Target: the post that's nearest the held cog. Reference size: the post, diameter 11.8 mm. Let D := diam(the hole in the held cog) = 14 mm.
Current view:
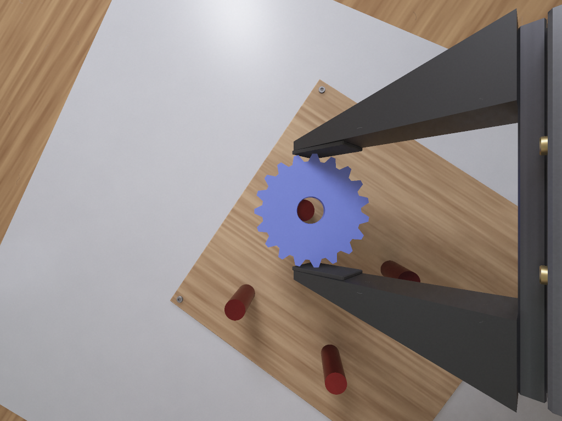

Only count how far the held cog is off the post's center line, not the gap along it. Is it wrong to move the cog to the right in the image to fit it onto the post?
Yes

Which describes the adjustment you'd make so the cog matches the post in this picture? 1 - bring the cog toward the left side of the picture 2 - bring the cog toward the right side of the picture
1

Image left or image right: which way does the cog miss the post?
Image right
